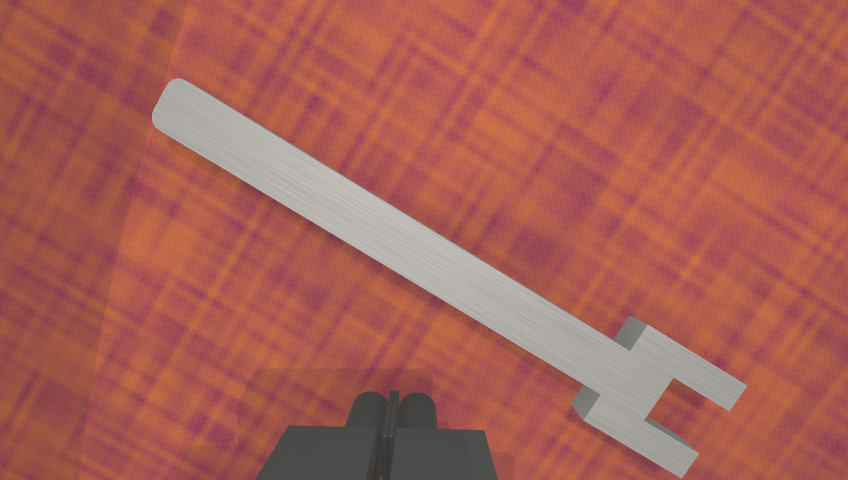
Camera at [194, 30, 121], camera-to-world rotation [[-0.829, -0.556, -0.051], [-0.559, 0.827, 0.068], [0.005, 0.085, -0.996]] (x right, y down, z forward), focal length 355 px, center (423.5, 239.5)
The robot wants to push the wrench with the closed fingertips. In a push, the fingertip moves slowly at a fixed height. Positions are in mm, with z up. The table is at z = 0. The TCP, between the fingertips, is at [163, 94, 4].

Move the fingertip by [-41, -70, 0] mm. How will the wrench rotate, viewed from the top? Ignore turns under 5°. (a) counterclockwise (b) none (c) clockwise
a

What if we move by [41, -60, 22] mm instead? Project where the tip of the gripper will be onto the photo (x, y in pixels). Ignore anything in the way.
[383, 201]
